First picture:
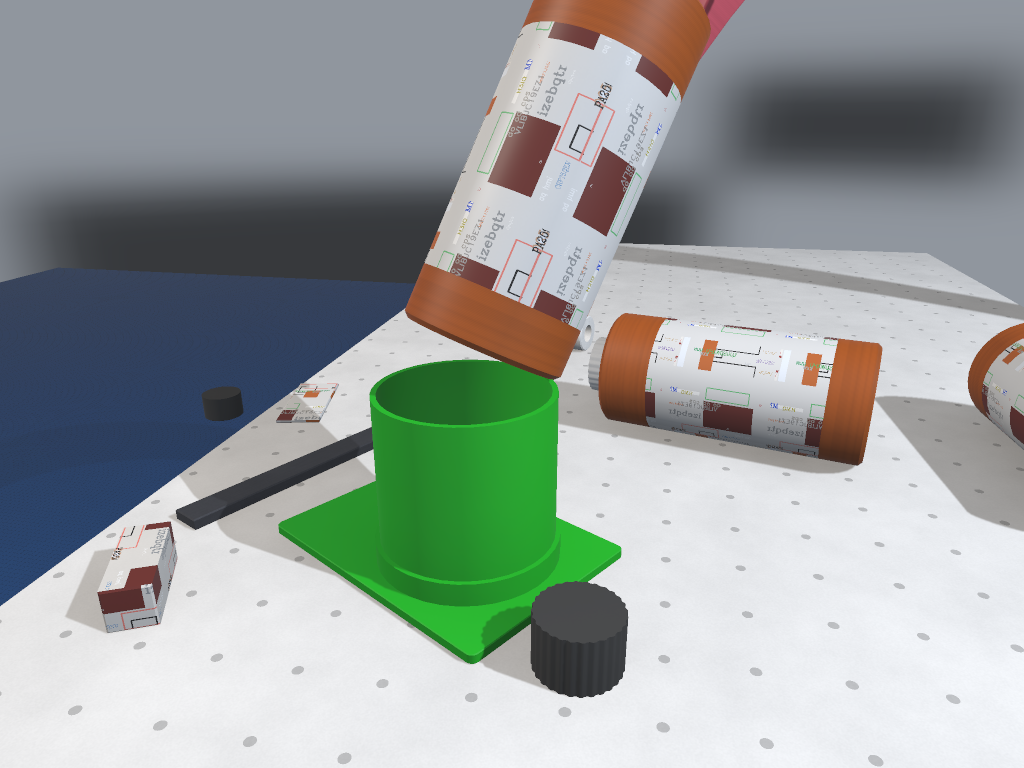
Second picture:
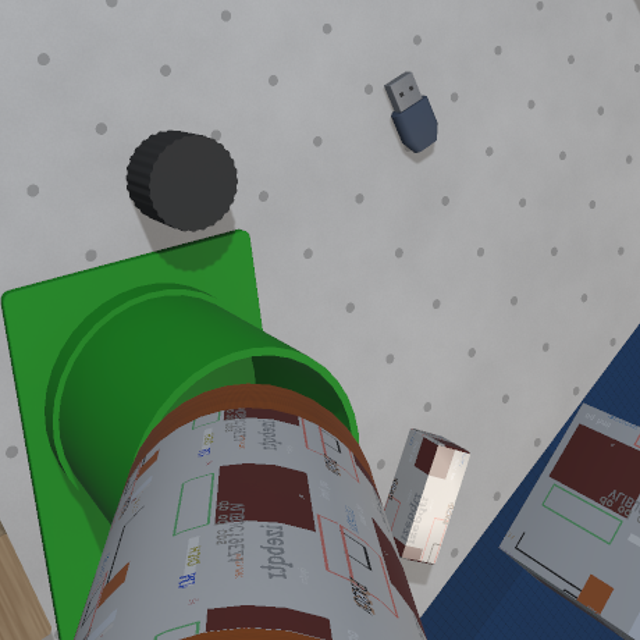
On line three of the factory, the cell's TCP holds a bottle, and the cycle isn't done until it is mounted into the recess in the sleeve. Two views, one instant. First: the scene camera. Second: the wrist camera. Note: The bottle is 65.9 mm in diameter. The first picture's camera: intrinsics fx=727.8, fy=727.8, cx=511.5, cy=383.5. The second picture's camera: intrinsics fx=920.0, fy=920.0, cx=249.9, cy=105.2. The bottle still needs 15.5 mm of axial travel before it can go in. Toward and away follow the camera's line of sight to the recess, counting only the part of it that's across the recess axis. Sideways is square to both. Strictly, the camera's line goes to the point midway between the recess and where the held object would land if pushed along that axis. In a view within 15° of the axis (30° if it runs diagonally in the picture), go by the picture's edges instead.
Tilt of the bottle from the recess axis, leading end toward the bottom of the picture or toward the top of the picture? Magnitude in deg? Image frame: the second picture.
17° up
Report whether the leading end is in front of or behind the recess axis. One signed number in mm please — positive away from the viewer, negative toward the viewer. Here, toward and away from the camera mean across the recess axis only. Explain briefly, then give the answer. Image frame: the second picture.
The second picture: leading end at (250, 507), recess at (250, 477)
The first picture: leading end at (481, 348), recess at (464, 389)
Let g be the gap along the axis, d the offset away from the second picture's camera, and s the offset downward in the second picture
s ≈ 5.7 mm
In the second picture it looks 4.5 mm out along the axis: 0.6 g + 0.8 d - 0.01 s = 4.5
In the first picture it looks 16.0 mm out along the axis: 0.93 g + 0.07 d + 0.35 s = 16.0
Solving: g = 15.5 mm, d = -5.9 mm
Answer: -5.9
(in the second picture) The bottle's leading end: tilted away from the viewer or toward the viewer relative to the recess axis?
Away
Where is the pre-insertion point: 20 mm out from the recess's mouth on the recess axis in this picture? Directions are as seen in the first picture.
(463, 340)
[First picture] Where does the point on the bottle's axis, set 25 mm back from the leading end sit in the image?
(506, 288)
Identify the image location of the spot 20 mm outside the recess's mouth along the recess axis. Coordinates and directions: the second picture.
(286, 508)
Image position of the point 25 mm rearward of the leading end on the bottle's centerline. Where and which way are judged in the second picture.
(250, 553)
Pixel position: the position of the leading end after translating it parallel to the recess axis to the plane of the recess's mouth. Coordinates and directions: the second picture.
(224, 482)
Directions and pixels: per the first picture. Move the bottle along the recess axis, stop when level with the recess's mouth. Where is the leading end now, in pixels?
(482, 385)
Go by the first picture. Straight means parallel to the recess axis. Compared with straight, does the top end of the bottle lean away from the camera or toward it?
away
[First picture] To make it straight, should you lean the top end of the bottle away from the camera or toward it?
toward
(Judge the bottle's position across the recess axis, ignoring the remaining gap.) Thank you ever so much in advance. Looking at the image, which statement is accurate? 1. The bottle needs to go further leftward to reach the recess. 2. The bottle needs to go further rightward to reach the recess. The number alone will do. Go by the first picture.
1
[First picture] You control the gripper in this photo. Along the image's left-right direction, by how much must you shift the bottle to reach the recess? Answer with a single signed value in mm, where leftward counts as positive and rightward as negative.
+6.9 mm
